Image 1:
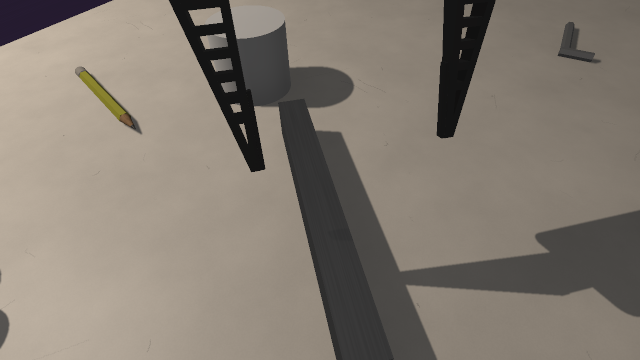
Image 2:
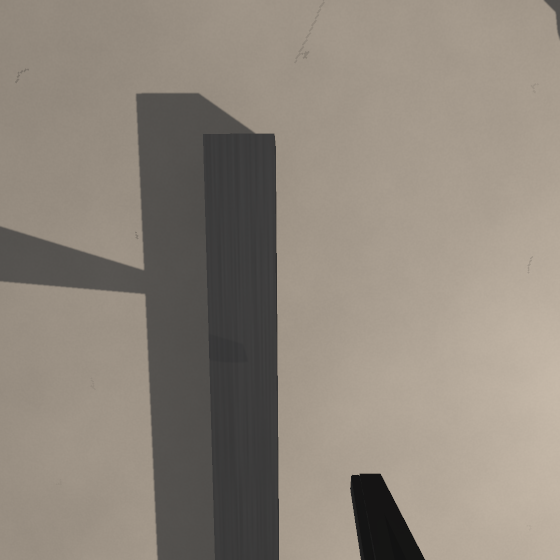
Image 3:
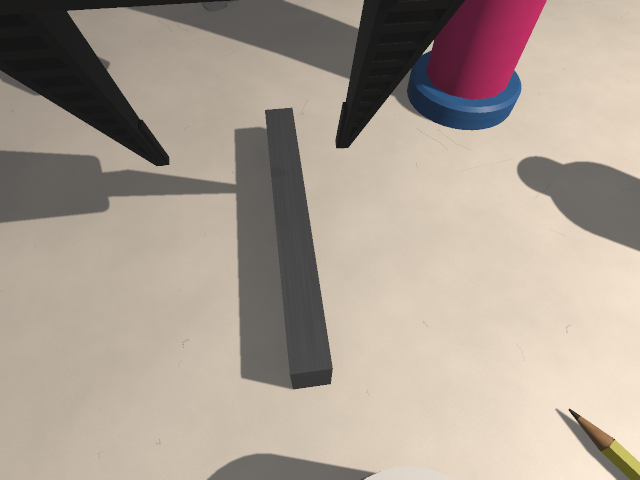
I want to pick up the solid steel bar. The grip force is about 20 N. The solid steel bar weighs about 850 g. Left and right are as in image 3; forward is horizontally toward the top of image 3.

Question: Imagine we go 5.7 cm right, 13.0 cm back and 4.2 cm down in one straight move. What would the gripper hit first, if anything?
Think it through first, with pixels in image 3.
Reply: Path of the gripper's tip: (254, 152) to (373, 442)
Height above the table: 6.6 cm to 2.4 cm
Nothing is in the way.
Answer: Nothing
